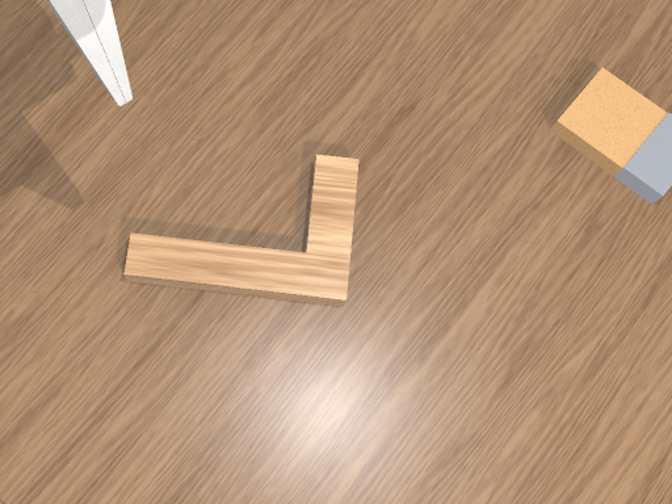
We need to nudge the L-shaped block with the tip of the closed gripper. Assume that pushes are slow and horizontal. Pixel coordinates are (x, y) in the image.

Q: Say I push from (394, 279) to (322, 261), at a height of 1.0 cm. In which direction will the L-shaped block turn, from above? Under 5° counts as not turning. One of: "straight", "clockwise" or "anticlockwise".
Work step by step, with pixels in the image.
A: In the image, it goes mostly left.
The center of mass is at (268, 250).
The push's line passes through the center of mass.
Pushing left, through the center of mass, slides it with almost no turn.
Answer: straight
